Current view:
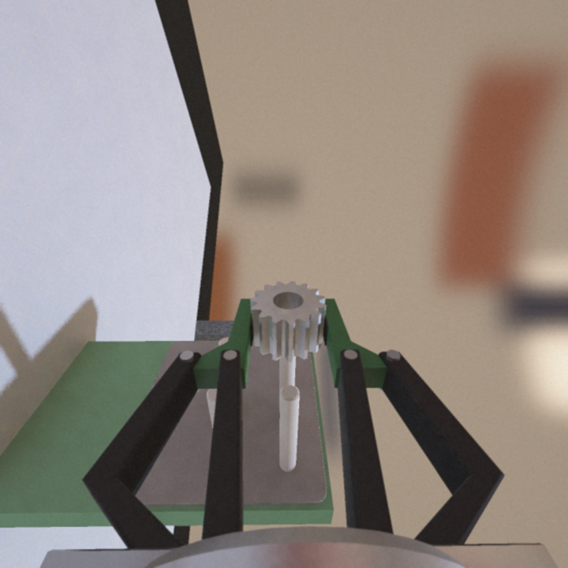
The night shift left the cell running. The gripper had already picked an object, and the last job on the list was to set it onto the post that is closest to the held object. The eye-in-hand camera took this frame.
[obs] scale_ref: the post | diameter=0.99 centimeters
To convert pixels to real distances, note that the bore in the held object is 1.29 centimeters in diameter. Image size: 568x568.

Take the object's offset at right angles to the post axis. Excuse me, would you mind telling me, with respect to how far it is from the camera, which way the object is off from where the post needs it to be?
Too far from the camera
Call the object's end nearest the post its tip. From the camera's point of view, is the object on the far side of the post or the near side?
The far side
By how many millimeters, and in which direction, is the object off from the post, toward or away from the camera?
3.0 mm away from the camera
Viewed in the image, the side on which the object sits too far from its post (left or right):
Left
